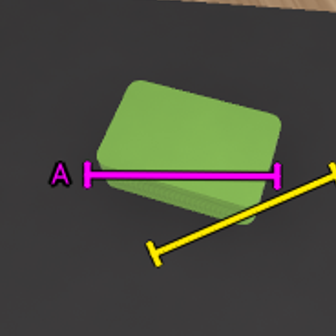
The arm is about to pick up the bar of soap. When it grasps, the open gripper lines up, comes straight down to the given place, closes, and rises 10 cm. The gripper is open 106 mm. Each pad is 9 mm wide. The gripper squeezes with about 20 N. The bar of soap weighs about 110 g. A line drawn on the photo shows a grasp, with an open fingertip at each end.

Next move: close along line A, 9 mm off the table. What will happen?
It's held firmly, and lifts cleanly.
